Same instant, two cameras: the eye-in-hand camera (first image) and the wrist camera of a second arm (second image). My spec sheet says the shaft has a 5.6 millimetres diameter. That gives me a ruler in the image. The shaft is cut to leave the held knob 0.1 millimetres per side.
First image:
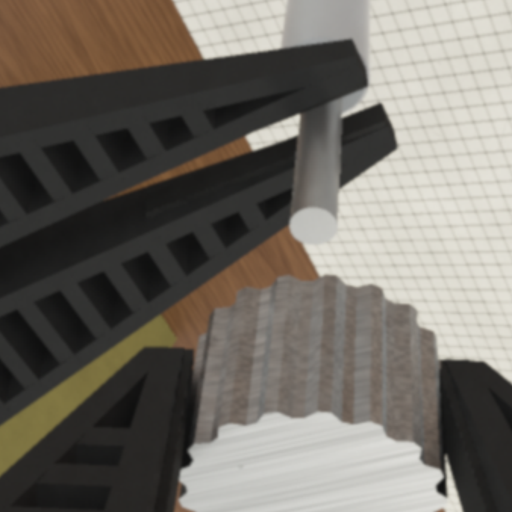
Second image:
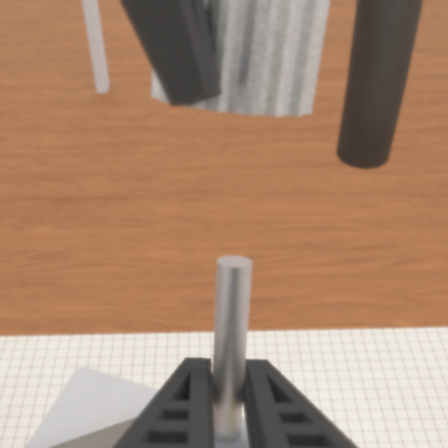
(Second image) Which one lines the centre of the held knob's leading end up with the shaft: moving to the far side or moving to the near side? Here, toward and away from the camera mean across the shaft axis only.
Near side
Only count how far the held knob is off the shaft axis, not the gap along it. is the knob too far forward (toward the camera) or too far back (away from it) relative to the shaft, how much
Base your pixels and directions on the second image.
too far back, 2 mm
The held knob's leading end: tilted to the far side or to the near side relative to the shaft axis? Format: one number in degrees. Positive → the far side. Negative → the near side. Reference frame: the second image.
2
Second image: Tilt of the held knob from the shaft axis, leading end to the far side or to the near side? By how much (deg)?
Far side, 2°
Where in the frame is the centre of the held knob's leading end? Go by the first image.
(318, 359)
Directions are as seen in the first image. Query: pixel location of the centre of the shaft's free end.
(313, 226)
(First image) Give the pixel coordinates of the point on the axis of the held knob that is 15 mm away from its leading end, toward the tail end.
(310, 488)
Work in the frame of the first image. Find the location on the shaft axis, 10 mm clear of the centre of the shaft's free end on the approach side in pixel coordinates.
(309, 282)
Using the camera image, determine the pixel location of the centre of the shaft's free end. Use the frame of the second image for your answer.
(234, 261)
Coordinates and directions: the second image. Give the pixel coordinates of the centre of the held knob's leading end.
(231, 102)
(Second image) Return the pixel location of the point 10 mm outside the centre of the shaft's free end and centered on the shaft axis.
(237, 200)
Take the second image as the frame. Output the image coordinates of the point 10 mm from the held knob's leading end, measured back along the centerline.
(239, 29)
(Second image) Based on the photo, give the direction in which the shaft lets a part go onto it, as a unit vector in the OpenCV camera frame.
[-0.03, 0.93, 0.38]
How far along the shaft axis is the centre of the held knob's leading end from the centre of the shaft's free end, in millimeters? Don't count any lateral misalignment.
24 mm
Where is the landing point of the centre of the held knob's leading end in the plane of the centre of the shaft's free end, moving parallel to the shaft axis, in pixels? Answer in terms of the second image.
(223, 256)
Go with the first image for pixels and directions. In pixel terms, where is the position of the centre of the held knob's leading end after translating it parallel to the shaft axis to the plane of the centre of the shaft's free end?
(326, 210)
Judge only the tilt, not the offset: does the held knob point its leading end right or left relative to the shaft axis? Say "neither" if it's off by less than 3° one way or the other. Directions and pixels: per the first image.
neither
